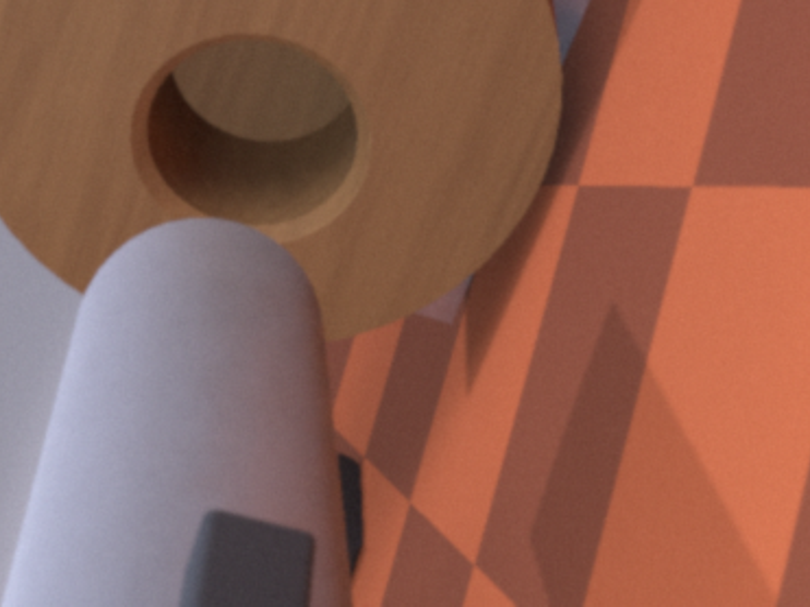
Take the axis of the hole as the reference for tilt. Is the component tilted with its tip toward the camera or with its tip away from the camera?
It's tilted 16° with its tip away from the camera.

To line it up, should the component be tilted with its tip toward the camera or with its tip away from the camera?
Tilt it 16° with its tip toward the camera.

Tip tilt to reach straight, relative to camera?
16° toward the camera.

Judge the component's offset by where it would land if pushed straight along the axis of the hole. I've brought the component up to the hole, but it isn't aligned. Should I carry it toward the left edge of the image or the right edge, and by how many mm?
The right edge, 1.6 mm

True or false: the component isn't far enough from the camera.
False

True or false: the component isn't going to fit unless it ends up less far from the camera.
True

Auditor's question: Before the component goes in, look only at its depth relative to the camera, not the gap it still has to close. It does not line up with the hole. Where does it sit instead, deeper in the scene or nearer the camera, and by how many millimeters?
Deeper in the scene, 0.8 mm

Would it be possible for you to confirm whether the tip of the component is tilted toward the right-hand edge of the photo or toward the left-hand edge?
It is tilted toward the left-hand edge.

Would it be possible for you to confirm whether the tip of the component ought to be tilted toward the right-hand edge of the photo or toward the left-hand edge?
It ought to be tilted toward the right-hand edge.

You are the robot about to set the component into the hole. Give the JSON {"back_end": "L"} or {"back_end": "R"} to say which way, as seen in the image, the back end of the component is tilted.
{"back_end": "R"}
